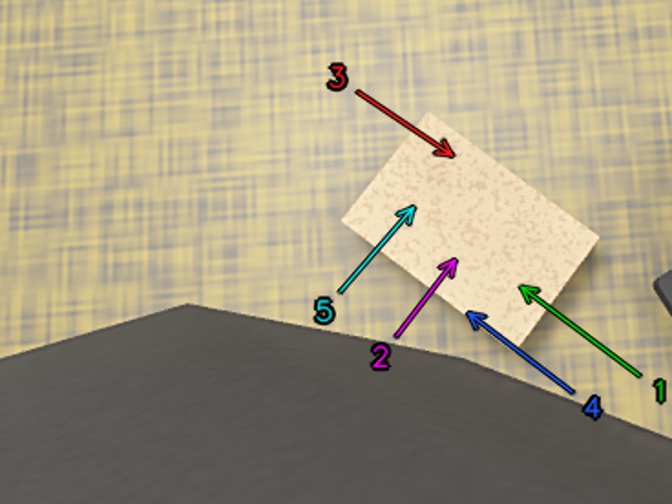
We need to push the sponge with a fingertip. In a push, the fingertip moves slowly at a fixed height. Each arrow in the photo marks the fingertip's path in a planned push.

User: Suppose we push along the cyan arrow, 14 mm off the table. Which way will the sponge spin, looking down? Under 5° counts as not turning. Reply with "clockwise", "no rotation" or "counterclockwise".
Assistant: clockwise
